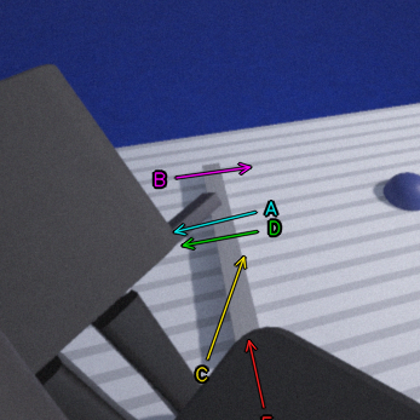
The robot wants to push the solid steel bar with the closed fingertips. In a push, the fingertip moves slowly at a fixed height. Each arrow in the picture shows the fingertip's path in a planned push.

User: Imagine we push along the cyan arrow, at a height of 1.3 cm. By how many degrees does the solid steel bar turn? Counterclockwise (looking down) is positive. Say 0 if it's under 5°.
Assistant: 38
